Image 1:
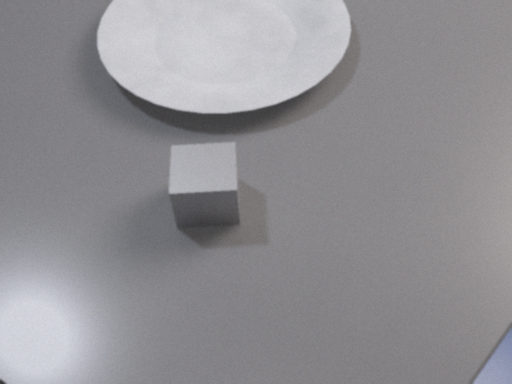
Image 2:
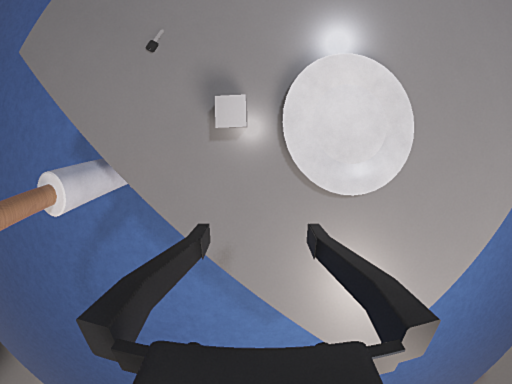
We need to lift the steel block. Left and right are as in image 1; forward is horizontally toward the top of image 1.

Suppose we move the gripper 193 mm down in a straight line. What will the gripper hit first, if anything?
Nothing
